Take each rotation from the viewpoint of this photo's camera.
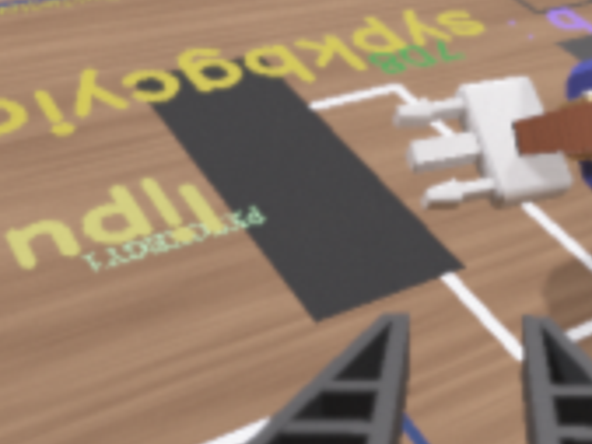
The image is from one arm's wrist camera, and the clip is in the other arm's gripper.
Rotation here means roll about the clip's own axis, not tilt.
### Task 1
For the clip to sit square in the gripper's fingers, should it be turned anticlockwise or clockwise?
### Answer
Clockwise
